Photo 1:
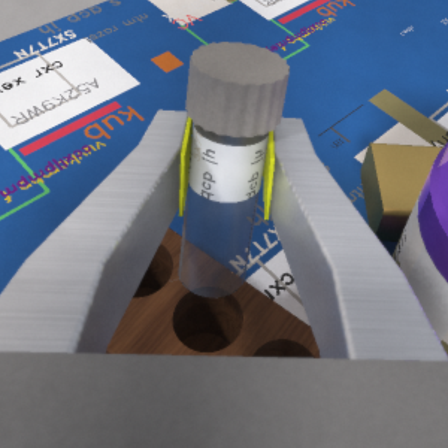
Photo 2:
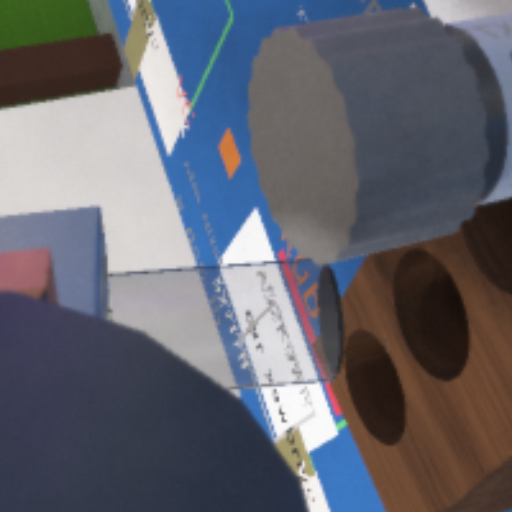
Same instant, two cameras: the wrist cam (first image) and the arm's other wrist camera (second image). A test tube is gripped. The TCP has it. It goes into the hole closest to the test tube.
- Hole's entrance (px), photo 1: [208, 318]
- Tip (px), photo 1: [211, 275]
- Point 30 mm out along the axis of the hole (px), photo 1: [214, 260]
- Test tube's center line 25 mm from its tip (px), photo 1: [221, 203]
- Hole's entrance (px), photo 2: [429, 314]
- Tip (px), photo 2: [330, 319]
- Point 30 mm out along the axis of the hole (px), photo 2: [244, 363]
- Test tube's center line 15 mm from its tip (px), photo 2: [230, 326]
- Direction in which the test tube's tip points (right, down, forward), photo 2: [0.99, -0.07, 0.08]
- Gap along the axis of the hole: 13.4 mm
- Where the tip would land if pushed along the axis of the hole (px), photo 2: [408, 298]
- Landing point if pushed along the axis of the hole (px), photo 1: [209, 299]
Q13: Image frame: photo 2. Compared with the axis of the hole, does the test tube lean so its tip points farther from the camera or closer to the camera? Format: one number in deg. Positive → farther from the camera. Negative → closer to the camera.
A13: -12
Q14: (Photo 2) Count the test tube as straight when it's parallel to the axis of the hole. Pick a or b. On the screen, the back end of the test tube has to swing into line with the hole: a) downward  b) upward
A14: a
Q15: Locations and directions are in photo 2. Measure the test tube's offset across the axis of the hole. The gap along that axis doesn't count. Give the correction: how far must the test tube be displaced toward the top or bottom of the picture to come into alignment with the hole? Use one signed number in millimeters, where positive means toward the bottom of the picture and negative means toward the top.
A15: +3.1 mm
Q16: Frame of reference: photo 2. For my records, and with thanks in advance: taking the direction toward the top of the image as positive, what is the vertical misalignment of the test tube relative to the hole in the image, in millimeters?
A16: +3.1 mm
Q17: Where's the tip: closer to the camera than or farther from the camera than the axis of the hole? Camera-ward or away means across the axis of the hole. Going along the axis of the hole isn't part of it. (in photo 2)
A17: Farther
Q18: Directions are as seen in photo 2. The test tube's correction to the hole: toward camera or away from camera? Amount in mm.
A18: Toward camera, 4.8 mm.
